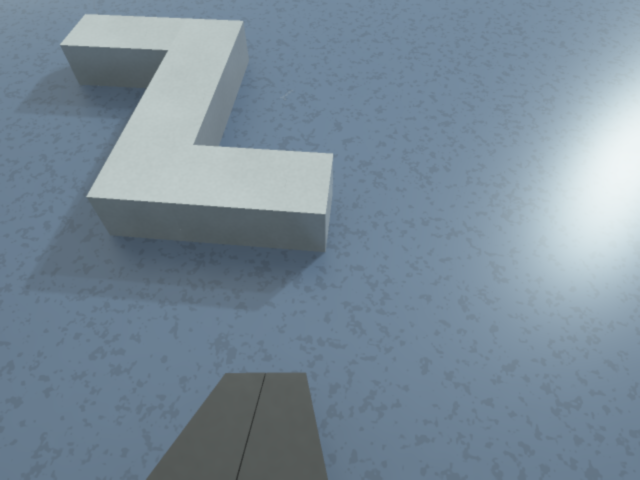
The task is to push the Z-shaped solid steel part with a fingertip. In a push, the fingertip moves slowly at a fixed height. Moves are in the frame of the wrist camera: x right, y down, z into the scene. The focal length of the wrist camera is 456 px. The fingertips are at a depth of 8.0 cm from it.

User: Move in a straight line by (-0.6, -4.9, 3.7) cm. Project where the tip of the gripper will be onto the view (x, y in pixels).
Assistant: (259, 154)

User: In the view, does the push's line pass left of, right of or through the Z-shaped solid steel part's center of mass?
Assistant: Right of it

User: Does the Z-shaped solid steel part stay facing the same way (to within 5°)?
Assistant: No.

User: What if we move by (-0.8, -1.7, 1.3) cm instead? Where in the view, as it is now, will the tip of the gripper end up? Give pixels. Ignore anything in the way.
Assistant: (237, 289)
